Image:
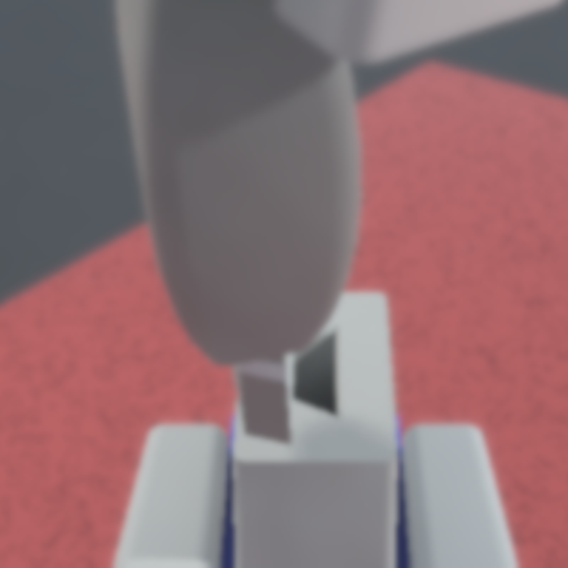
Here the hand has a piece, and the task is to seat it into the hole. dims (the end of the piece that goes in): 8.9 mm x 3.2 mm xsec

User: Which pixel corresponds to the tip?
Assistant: (259, 400)

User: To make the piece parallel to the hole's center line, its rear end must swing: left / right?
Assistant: right

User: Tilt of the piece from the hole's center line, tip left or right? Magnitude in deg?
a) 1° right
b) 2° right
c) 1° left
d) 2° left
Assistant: b

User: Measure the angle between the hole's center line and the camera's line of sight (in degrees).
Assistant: 47°

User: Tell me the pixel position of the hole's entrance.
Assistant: (315, 369)

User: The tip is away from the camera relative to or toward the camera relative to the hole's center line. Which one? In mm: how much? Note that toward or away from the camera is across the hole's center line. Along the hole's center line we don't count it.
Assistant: toward, 6.6 mm

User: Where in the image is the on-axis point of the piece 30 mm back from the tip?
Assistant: (233, 100)

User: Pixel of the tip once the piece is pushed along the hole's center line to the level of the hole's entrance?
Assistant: (260, 433)

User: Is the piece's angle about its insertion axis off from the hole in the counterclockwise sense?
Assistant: Yes.

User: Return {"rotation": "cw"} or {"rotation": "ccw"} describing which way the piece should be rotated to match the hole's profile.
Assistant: {"rotation": "cw"}

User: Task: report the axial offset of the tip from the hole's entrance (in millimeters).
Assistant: 3.2 mm

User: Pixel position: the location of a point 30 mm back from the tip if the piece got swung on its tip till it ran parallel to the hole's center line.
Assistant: (251, 52)

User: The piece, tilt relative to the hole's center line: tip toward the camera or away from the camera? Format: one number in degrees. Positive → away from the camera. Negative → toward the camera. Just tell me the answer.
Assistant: 10

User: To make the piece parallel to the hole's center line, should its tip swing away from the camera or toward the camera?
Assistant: toward

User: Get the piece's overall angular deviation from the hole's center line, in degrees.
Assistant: 10°
